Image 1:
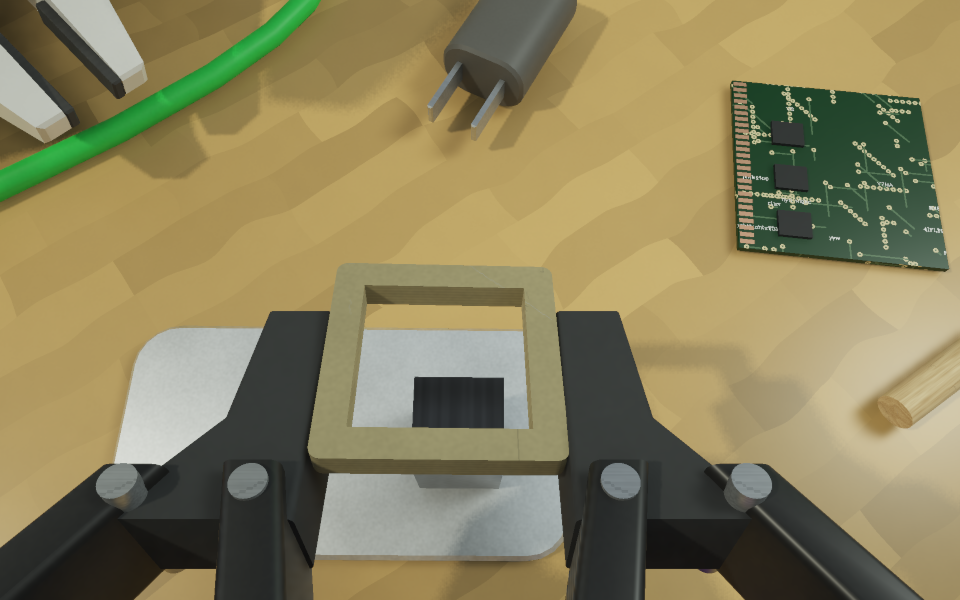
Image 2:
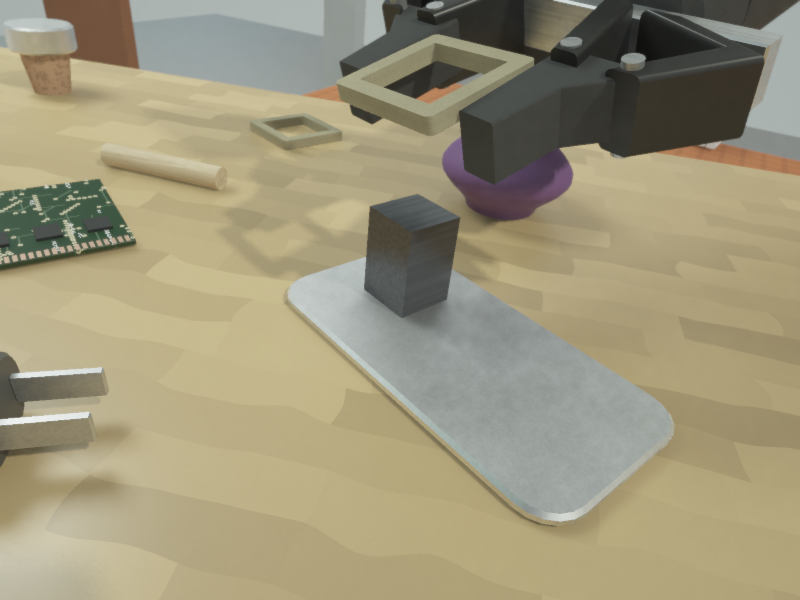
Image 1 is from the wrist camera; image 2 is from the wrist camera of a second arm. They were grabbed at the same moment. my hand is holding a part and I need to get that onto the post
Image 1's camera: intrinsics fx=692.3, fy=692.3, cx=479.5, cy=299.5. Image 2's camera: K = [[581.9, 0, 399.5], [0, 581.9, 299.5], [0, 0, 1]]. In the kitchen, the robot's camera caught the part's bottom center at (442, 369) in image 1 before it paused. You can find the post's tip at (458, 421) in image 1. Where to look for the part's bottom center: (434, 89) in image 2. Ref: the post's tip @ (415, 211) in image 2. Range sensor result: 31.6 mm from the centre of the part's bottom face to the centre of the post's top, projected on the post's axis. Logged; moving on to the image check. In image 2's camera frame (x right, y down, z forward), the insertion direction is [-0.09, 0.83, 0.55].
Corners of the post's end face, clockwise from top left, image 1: (414, 376), (503, 377), (504, 468), (410, 467)
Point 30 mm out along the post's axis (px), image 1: (455, 373)
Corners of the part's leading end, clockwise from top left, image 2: (337, 100), (437, 51), (536, 78), (430, 138)
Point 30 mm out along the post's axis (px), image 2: (428, 94)
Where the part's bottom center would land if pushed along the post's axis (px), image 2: (419, 214)
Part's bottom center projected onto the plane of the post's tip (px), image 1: (448, 420)
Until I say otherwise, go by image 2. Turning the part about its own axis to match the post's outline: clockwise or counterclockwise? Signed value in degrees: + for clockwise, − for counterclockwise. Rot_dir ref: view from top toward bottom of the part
0
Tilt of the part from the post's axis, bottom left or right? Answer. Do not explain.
Right
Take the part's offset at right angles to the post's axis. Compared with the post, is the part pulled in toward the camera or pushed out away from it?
Pulled in
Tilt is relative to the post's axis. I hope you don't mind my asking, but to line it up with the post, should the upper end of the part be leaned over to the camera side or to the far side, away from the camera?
Far side
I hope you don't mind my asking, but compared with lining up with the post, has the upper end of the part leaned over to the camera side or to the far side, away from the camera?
Camera side
